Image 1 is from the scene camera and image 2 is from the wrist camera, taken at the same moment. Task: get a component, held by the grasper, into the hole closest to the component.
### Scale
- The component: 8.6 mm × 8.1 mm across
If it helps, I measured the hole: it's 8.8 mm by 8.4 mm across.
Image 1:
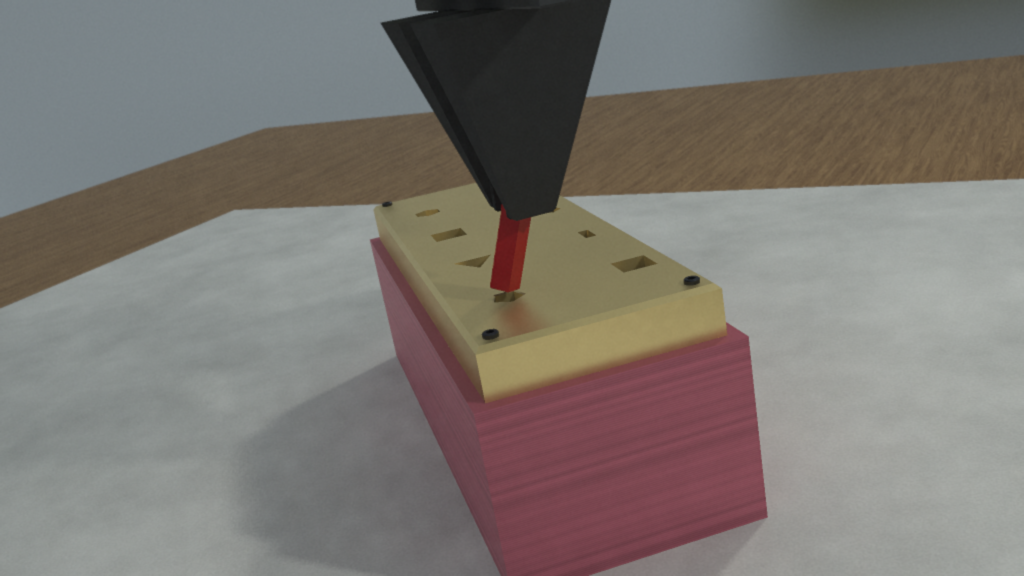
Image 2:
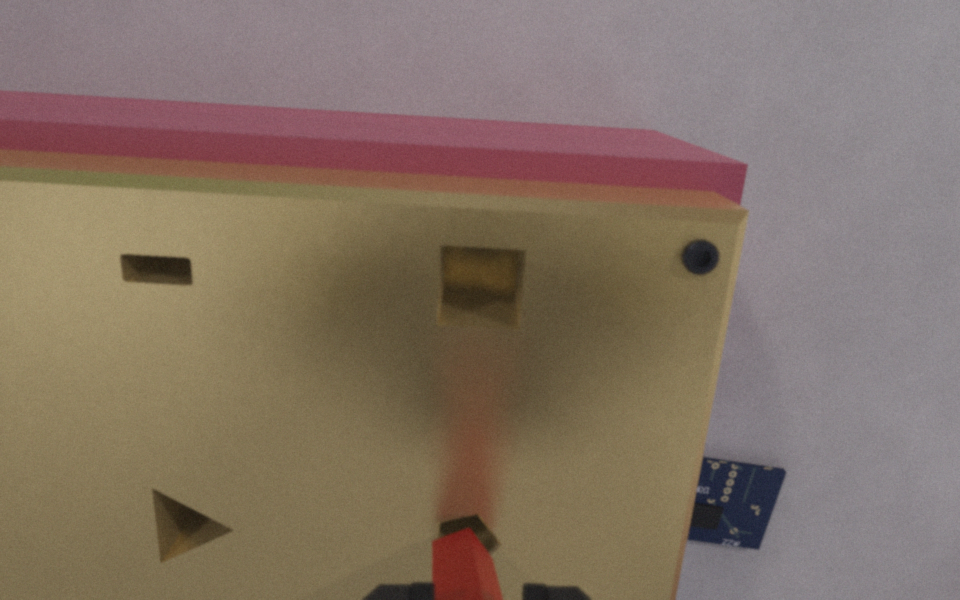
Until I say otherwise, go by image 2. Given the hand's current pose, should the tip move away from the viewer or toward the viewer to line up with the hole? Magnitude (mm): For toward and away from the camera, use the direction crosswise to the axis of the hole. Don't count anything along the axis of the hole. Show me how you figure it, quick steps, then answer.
Image 2: tip at (459, 558), hole at (465, 542)
Image 1: tip at (503, 287), hole at (507, 296)
Let g be the gap along the axis, d the offset away from image 2's camera, and s the offset to the right in image 2
s ≈ -0.7 mm
In image 2 it looks 2.1 mm out along the axis: 0.62 g + 0.78 d = 2.1
In image 1 it looks 2.6 mm out along the axis: 0.95 g - 0.07 d - 0.32 s = 2.6
Solving: g = 2.6 mm, d = 0.7 mm
So: toward, 0.7 mm
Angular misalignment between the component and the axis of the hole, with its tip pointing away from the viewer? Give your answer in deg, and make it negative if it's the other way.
18
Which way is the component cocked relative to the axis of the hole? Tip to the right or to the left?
left
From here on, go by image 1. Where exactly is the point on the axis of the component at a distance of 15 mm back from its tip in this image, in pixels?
(511, 234)
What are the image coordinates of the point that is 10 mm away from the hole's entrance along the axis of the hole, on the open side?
(501, 261)
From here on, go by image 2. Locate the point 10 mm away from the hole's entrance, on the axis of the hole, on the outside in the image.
(462, 595)
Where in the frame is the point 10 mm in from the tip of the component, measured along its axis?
(463, 591)
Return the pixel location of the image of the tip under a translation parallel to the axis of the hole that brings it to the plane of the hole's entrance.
(459, 545)
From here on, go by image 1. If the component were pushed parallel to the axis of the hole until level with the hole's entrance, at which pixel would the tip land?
(504, 296)
